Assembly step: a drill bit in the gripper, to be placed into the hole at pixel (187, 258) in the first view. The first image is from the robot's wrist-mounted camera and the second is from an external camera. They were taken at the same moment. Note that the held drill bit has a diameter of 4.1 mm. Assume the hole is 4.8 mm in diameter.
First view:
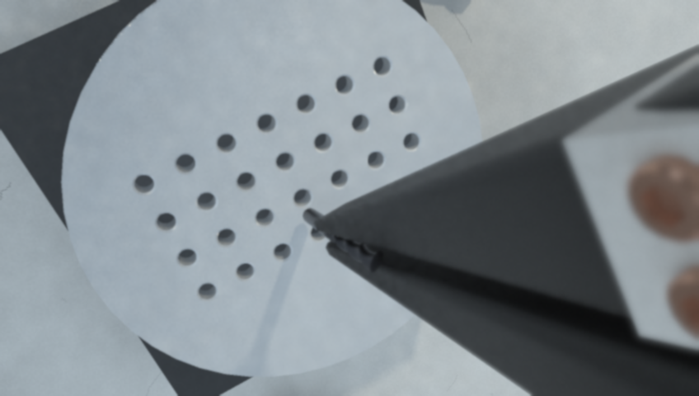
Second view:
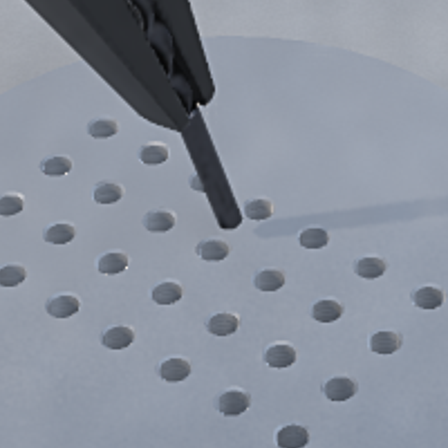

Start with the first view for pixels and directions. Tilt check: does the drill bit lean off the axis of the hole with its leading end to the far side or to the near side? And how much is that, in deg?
12 degrees to the far side
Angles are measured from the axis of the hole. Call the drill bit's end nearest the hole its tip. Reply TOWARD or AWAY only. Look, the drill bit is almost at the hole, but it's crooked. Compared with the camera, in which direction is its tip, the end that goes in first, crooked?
AWAY
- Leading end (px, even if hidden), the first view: (309, 215)
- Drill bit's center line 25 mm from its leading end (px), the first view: (329, 228)
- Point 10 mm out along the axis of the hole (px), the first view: (190, 273)
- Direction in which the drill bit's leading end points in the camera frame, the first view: [-0.24, -0.10, 0.97]
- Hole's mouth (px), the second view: (384, 340)
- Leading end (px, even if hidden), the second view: (230, 221)
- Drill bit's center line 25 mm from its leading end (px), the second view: (190, 122)
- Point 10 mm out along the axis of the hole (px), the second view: (382, 296)
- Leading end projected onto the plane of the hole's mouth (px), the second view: (232, 235)
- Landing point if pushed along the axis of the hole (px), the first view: (306, 211)
